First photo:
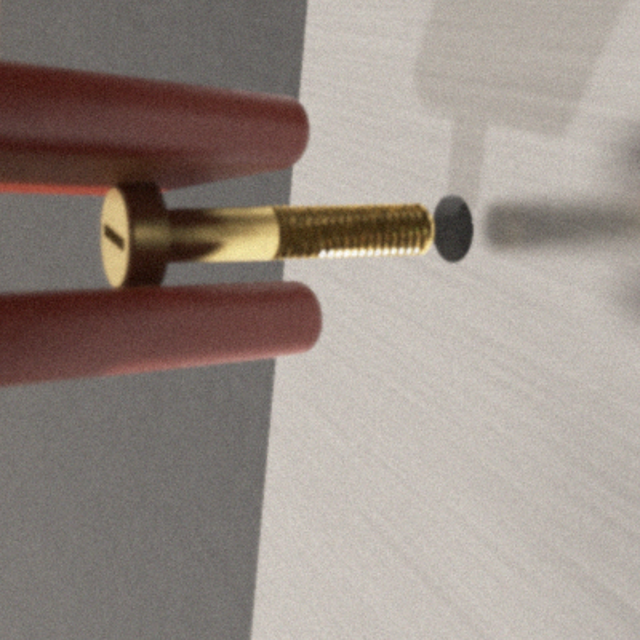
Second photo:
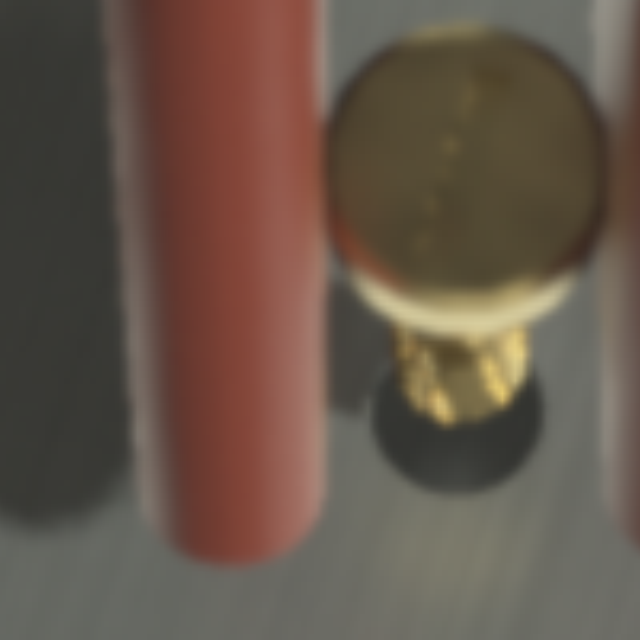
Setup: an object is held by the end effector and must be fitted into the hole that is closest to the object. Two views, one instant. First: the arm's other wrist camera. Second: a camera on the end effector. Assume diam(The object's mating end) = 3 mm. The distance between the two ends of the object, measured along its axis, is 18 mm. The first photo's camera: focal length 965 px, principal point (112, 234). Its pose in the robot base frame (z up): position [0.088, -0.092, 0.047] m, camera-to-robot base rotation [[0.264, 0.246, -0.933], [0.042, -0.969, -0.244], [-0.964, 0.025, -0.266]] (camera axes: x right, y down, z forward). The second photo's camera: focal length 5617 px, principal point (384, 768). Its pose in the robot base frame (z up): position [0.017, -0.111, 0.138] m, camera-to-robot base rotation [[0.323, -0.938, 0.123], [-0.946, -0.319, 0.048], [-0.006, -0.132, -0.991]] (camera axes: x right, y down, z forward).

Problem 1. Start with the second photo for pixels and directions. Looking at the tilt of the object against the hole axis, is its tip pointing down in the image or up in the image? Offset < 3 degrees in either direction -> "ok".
ok
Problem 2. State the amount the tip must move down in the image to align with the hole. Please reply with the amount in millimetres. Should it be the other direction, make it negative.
+0.7
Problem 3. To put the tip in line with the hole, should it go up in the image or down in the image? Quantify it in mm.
Down, 0.7 mm
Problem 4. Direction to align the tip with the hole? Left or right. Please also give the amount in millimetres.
0.0 mm
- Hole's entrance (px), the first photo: (451, 228)
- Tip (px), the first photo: (419, 228)
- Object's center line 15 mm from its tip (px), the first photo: (167, 235)
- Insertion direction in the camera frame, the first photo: [0.96, -0.03, 0.27]
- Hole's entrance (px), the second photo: (457, 409)
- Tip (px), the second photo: (458, 357)
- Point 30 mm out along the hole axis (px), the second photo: (468, 70)
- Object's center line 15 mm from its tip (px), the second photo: (464, 200)
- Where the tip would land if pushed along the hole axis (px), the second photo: (458, 380)
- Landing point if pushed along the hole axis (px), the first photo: (458, 227)
